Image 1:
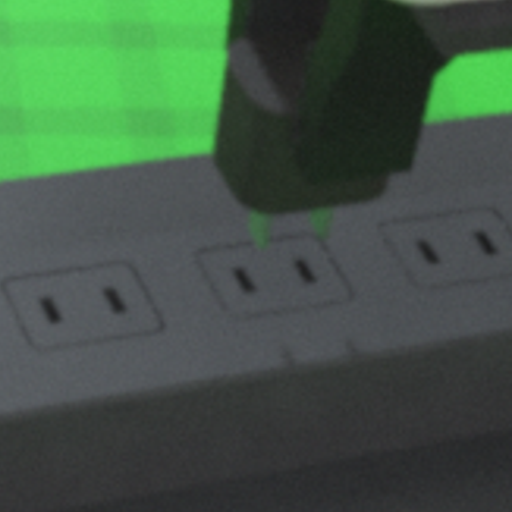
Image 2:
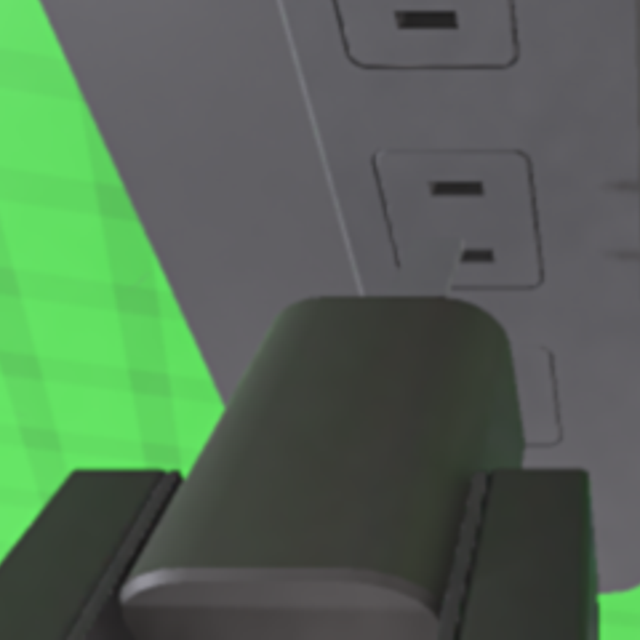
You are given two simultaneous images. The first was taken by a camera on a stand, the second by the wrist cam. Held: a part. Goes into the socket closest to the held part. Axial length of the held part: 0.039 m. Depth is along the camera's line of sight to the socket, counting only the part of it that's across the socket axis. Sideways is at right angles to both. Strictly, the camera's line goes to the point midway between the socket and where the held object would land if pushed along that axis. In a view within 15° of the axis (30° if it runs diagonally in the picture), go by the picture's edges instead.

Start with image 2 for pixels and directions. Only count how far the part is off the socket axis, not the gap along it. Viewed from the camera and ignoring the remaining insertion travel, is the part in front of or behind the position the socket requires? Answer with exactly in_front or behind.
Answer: in_front
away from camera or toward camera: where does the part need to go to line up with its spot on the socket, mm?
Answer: away from camera, 1.4 mm
